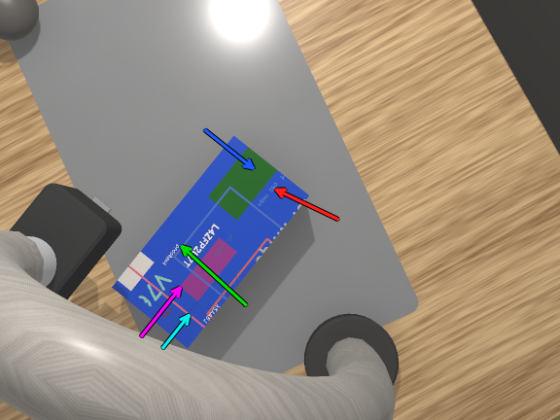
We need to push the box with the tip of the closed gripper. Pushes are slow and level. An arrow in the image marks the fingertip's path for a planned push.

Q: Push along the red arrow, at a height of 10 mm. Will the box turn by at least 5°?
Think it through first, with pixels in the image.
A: The push goes from (337, 219) to (276, 189).
In the image, it goes mostly left.
The center of mass is at (213, 241).
The push's line passes above the center of mass.
Pushing left, above the center of mass, turns it counterclockwise.
Answer: Yes.
